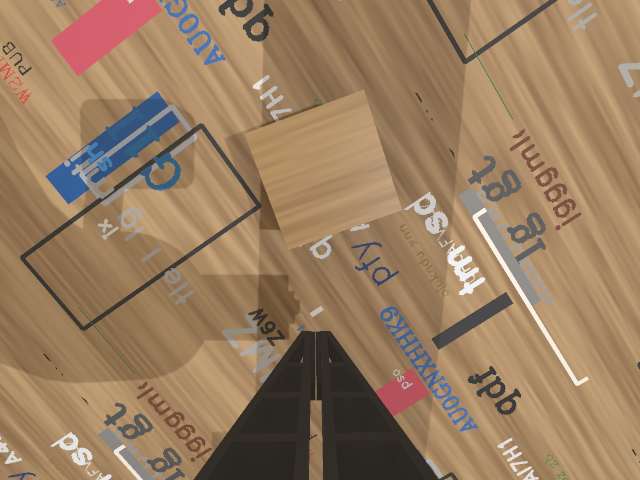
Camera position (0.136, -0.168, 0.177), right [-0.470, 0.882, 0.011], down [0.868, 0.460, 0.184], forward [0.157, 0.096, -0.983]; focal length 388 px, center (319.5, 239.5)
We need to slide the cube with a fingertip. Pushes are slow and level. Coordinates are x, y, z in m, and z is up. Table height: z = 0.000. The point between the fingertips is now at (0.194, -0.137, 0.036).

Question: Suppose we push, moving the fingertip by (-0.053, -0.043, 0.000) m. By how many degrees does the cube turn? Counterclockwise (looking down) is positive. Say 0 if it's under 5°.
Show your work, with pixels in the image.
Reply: The push goes from (315, 338) to (278, 162).
In the image, it goes mostly up.
The center of mass is at (323, 172).
The push's line passes left of the center of mass.
Pushing up, left of the center of mass, turns it clockwise.
Answer: -44

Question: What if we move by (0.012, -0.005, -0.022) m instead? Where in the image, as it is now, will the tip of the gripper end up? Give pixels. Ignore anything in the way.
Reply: (293, 334)
